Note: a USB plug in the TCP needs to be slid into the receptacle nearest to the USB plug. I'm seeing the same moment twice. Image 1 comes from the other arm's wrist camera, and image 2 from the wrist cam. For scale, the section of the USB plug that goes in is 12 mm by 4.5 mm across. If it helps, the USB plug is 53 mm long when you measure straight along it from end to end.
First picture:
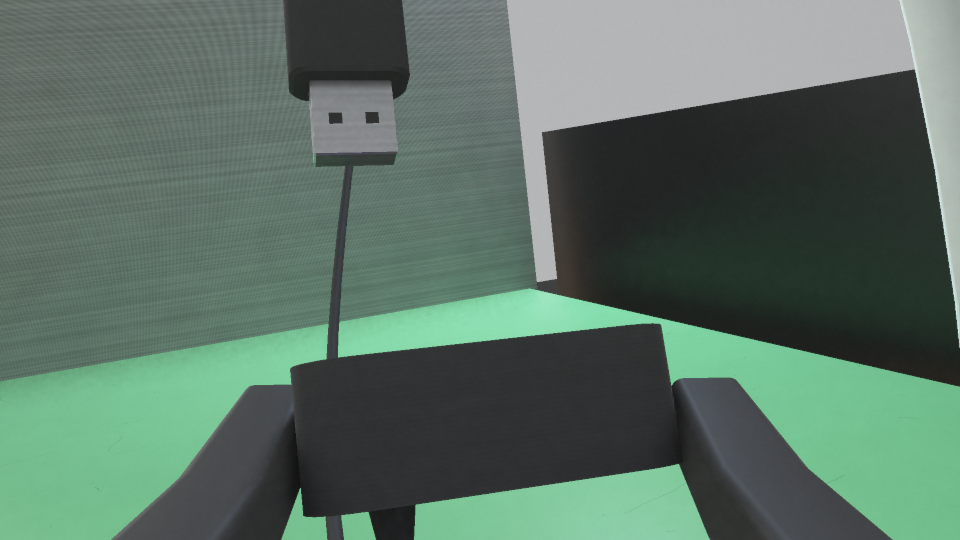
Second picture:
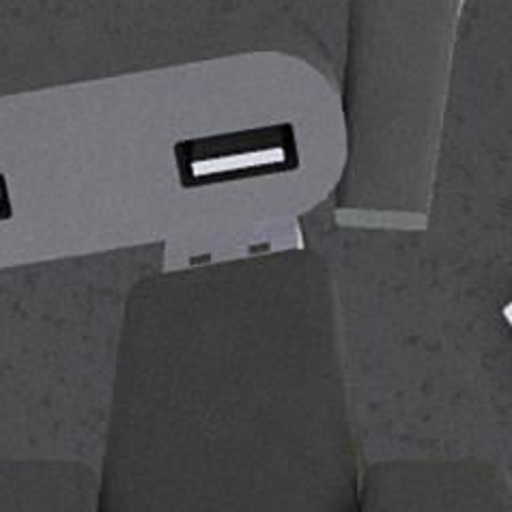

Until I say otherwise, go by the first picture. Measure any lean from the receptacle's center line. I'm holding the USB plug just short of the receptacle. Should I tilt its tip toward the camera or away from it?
Away from the camera.

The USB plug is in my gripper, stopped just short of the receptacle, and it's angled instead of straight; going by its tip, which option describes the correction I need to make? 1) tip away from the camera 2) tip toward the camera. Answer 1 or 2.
1

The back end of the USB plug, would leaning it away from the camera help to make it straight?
No
